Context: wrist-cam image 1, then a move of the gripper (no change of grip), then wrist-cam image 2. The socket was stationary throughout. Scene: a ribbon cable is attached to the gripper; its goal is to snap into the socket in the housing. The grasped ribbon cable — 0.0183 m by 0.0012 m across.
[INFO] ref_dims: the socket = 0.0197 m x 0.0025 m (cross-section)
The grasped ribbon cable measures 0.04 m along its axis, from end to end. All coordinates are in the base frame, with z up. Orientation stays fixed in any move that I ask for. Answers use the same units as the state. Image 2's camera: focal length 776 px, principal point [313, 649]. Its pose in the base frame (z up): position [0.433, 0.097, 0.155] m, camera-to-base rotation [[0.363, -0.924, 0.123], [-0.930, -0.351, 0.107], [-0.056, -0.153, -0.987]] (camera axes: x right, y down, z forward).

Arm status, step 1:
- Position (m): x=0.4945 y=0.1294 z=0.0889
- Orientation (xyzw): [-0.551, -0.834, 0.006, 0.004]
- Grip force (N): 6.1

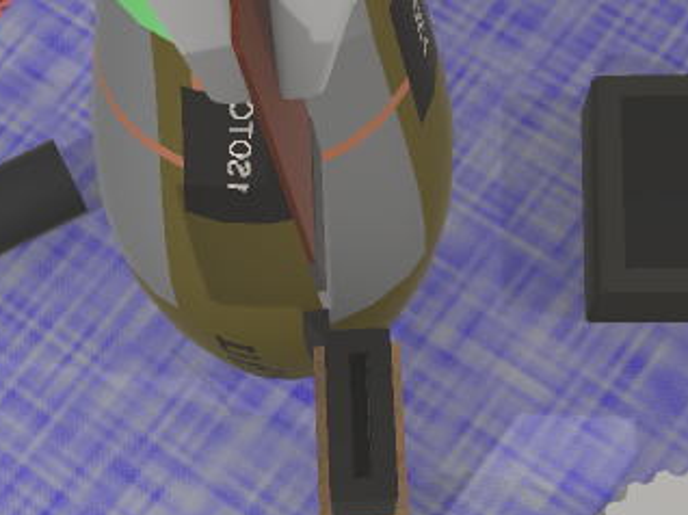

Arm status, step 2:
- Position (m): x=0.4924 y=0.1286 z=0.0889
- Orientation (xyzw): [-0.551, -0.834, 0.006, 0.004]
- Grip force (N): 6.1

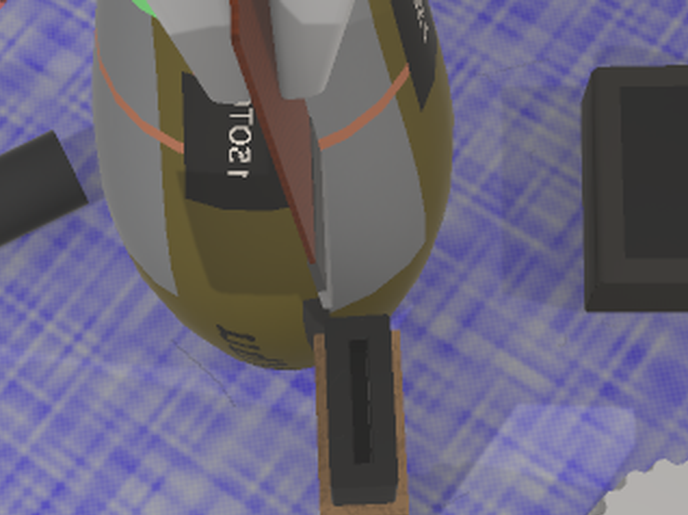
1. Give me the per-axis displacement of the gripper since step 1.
x=-0.0021 y=-0.0008 z=0.0000
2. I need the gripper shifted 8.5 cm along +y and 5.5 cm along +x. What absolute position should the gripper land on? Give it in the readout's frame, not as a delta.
x=0.5474 y=0.2136 z=0.0889
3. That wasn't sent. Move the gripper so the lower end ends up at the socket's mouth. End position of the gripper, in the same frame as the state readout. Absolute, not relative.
x=0.4816 y=0.1195 z=0.0714
